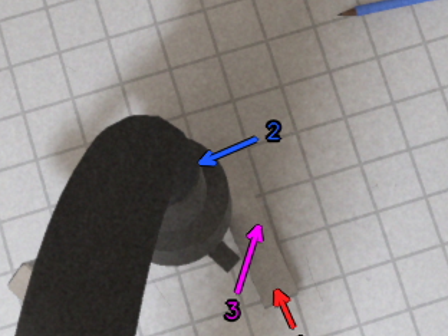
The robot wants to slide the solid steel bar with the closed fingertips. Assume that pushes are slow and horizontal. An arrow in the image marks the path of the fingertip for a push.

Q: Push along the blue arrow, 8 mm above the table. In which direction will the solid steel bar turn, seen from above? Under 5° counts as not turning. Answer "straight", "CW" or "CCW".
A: CCW
